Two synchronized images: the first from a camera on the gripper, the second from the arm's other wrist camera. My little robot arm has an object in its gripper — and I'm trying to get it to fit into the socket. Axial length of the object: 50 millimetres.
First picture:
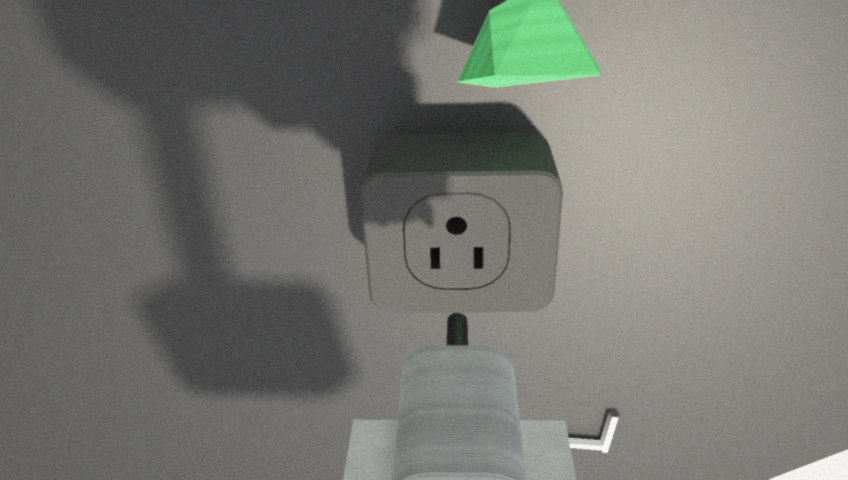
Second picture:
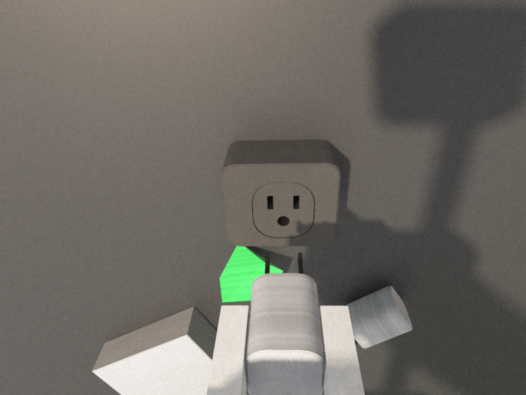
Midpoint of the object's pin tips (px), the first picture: (457, 338)
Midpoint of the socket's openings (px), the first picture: (456, 243)
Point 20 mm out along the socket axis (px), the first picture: (457, 283)
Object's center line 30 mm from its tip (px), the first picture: (458, 437)
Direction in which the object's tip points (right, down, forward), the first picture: [0.04, -0.53, 0.85]
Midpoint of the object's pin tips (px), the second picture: (283, 267)
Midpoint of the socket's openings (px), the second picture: (283, 211)
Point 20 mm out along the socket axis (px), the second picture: (283, 236)
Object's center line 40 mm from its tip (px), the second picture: (284, 352)
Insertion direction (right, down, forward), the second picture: [0.04, -0.53, 0.85]
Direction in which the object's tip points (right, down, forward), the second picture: [0.04, -0.53, 0.85]
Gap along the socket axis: 41.8 mm
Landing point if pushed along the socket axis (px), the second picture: (283, 210)
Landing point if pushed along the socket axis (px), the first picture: (456, 244)
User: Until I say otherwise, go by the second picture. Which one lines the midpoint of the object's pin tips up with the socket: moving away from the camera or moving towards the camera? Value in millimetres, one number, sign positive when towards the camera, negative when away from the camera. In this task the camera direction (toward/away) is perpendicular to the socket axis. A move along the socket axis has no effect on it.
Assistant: -0.5
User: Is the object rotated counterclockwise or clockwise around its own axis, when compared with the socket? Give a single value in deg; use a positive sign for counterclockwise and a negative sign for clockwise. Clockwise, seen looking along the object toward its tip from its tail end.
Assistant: 0
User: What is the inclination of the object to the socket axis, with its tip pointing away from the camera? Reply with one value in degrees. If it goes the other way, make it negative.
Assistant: 0
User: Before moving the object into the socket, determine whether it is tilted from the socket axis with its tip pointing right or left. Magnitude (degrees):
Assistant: 0°
